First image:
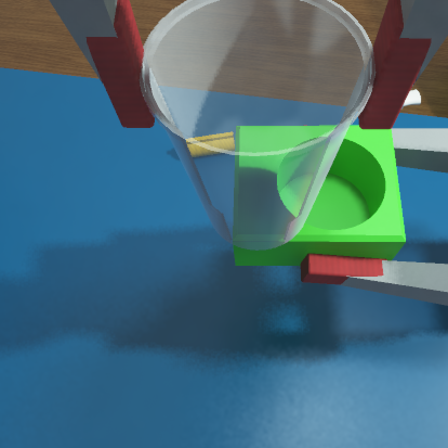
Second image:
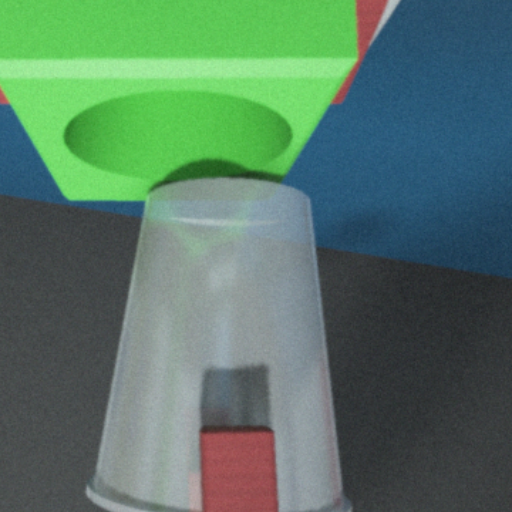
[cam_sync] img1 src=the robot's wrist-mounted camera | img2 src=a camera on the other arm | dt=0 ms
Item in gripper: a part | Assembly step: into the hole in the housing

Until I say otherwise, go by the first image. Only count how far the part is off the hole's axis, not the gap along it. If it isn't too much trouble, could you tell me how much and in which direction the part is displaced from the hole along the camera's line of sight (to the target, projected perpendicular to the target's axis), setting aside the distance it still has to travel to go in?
18.3 mm toward the camera
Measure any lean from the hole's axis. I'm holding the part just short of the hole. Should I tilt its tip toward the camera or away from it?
Away from the camera.
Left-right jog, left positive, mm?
-28.7 mm
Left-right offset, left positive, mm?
28.7 mm
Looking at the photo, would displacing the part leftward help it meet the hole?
No
